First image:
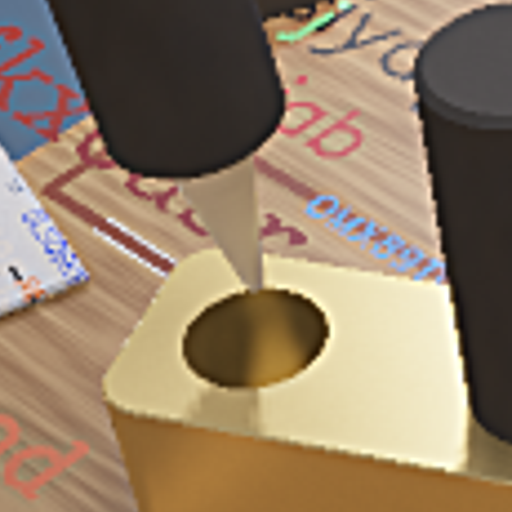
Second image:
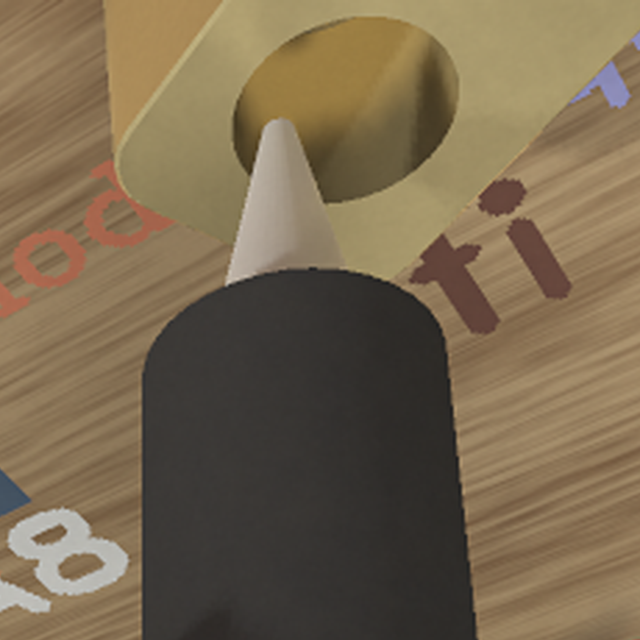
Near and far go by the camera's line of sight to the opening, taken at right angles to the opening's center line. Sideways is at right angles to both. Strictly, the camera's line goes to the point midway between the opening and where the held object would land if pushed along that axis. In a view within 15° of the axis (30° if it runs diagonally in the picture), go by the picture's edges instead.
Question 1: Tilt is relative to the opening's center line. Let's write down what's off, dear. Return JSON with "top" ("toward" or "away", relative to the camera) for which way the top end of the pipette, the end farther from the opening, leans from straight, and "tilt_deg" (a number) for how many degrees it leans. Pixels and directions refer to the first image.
{"top": "away", "tilt_deg": 3}
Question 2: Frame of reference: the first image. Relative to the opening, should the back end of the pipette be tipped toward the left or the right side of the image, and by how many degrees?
Toward the right side, 5 degrees
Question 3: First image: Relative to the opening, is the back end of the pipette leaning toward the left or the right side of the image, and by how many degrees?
Toward the left side, 5 degrees
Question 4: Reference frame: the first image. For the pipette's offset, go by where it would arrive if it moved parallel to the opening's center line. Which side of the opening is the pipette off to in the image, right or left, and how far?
Right, 1 mm
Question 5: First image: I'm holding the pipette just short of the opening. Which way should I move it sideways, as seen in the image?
Left.
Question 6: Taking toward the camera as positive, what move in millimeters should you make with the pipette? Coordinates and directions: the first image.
5 mm
